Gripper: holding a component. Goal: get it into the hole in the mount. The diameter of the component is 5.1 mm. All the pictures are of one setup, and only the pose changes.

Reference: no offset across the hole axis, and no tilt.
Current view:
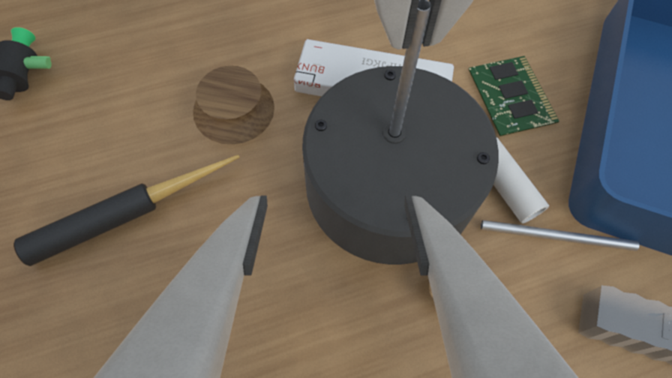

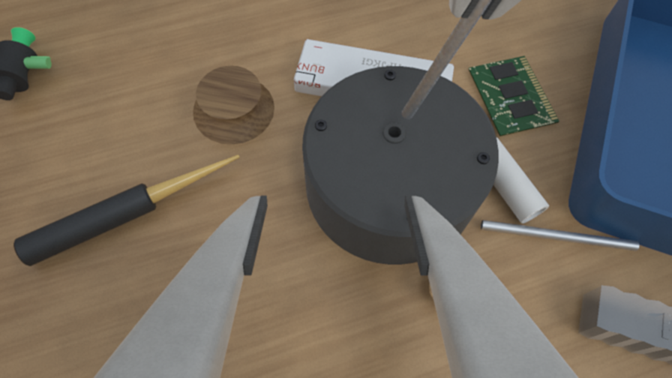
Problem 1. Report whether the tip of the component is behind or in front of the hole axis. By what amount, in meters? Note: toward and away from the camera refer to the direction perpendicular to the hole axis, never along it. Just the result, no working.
In front, 0.002 m
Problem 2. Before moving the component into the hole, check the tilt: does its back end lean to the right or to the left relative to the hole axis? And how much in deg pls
Right, 12°
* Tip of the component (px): [407, 114]
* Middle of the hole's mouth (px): [394, 132]
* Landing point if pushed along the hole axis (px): [401, 137]
